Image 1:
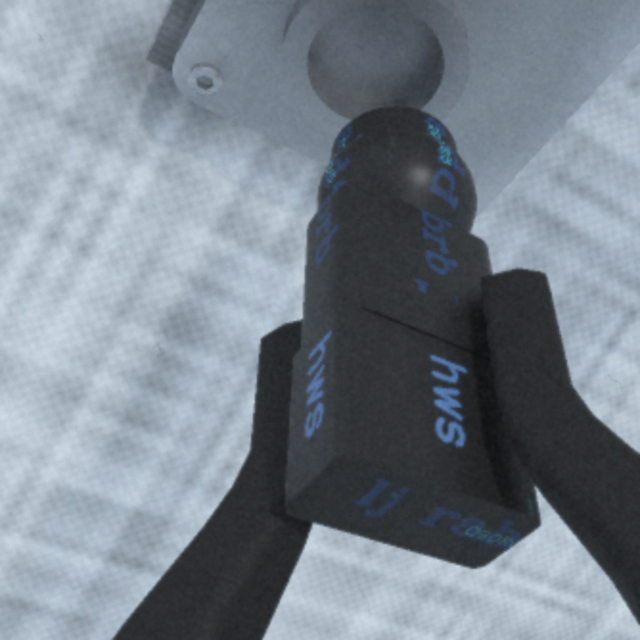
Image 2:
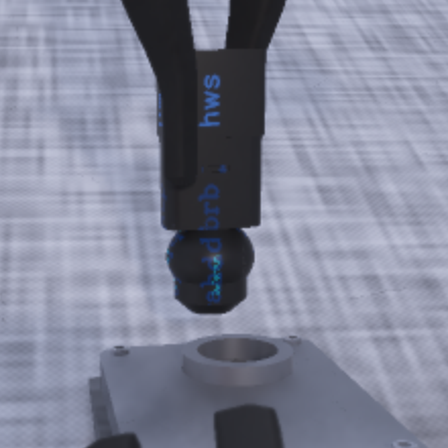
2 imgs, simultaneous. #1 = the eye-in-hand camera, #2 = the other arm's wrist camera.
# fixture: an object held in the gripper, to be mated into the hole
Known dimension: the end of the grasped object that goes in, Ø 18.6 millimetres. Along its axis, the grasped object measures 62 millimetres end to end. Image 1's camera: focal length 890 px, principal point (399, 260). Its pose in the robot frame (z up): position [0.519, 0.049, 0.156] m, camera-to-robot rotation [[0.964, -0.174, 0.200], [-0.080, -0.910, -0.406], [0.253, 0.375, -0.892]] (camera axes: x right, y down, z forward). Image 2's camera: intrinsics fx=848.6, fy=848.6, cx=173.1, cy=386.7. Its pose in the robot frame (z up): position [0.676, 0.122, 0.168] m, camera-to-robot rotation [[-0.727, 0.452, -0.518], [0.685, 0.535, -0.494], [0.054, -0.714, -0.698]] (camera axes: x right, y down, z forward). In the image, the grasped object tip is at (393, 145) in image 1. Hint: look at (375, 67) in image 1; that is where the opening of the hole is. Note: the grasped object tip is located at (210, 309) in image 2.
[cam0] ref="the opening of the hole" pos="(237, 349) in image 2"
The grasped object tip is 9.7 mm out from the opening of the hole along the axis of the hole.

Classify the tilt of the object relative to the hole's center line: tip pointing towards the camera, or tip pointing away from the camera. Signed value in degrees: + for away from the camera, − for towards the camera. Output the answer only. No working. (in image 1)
+1

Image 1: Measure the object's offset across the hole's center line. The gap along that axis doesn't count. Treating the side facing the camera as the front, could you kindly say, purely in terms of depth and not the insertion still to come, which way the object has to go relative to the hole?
Toward the front

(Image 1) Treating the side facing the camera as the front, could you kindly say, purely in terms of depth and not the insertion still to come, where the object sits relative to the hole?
Behind it
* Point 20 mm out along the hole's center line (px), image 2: (238, 272)

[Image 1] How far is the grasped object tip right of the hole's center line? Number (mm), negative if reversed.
+2.4
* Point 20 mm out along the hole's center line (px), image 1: (376, 147)
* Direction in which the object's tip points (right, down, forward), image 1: [-0.04, -0.69, 0.72]
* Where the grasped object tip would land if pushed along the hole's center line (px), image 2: (210, 345)

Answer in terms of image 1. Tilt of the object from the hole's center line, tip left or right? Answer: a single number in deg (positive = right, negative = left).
-1
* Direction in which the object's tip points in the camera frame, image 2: [0.02, 0.93, 0.36]
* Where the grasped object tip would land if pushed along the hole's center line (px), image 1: (392, 107)
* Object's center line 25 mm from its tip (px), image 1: (400, 260)
